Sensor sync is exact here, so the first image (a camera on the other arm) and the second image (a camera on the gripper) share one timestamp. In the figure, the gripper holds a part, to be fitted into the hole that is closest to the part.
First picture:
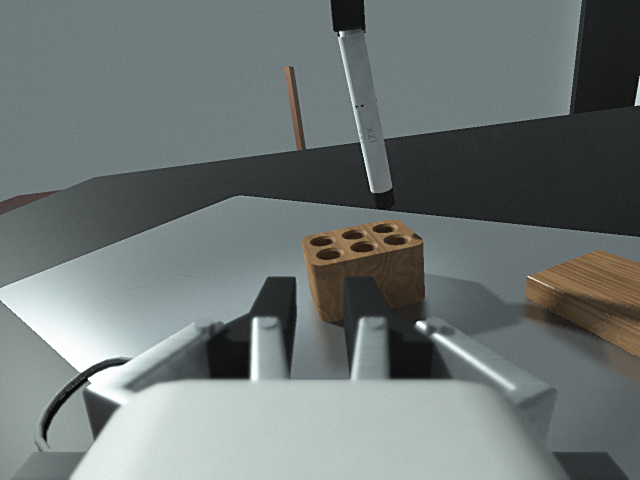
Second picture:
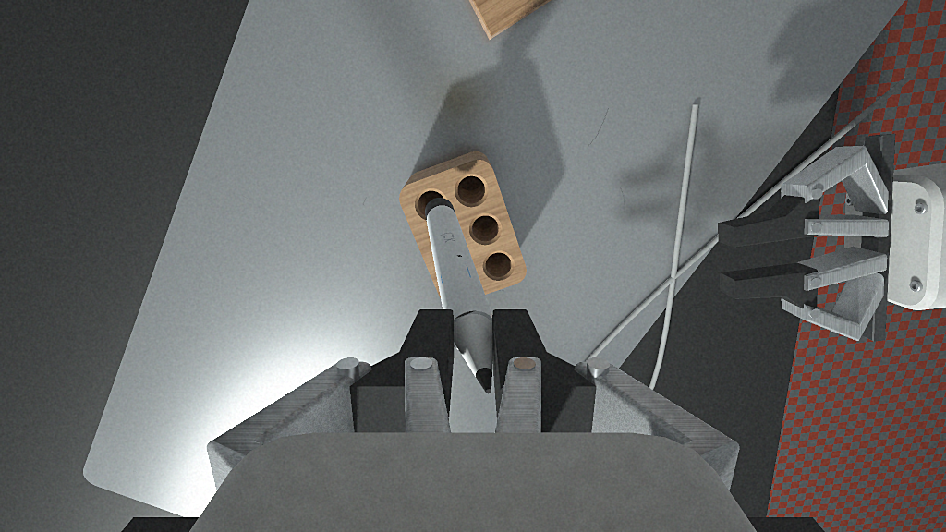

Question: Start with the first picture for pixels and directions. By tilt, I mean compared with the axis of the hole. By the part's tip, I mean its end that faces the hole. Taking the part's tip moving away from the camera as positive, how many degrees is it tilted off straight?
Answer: 7°

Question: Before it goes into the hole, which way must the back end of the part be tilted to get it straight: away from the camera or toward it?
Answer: The back end must be tilted 7° away from the camera.

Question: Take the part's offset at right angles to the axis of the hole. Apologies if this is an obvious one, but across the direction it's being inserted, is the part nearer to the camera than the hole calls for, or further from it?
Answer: nearer

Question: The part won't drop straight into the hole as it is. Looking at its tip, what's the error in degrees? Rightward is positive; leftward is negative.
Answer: +6°

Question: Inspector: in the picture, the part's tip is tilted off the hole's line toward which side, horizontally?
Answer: Right

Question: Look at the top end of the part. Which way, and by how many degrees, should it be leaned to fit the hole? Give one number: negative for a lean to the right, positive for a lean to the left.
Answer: -6°

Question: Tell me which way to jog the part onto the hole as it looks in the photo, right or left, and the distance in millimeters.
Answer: Left, 1.0 millimeters

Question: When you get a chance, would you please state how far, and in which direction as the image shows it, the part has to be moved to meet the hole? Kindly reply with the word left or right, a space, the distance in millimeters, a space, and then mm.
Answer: left 1.0 mm

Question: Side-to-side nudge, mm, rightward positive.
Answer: -1.0 mm
